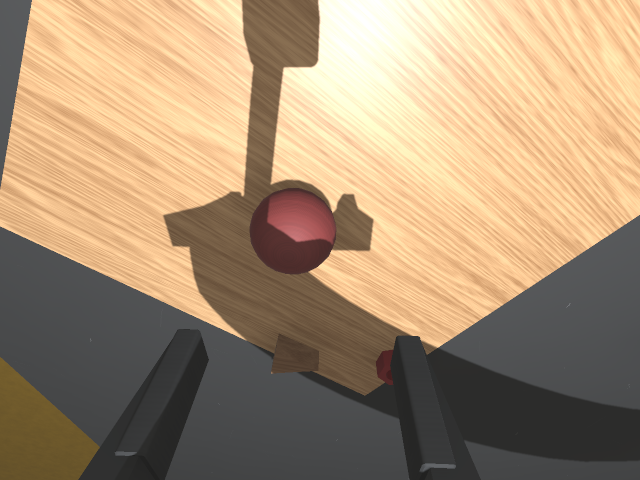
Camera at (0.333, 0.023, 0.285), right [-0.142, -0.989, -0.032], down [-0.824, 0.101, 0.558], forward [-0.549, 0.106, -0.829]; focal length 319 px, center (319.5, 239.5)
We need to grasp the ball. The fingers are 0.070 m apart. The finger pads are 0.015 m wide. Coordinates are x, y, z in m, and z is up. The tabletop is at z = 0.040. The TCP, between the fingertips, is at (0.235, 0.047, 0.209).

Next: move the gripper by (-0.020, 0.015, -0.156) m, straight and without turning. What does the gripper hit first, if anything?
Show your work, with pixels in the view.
Path of the gripper's tip: (298, 348) to (301, 204)
Height above the table: 0.169 m to 0.013 m
After 0.120 m, a finger hits the ball at (253, 231).
Answer: The ball
